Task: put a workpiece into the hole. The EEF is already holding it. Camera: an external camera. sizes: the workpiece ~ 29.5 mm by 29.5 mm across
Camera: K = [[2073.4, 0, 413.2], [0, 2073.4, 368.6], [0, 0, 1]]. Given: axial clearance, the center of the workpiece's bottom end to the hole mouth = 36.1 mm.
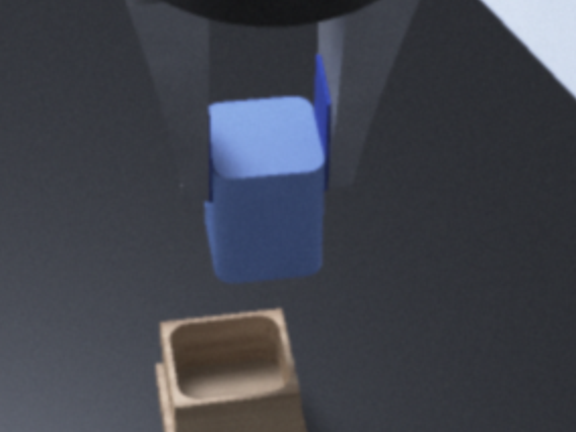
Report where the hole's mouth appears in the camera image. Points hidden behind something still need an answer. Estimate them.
(229, 356)
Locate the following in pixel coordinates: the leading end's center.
(263, 242)
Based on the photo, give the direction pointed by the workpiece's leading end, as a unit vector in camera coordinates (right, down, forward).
[-0.06, 0.65, 0.76]
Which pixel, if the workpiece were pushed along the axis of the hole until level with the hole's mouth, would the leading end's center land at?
(265, 337)
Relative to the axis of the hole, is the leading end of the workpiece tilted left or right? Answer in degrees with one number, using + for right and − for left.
-1.3
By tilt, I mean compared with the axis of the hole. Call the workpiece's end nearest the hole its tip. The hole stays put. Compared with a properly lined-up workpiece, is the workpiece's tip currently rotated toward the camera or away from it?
The tip is rotated 5.6° away from the camera.
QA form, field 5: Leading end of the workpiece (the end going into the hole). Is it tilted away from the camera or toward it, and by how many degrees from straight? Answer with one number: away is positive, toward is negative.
5.6°
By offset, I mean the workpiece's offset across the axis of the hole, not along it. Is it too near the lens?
No
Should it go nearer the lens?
Yes
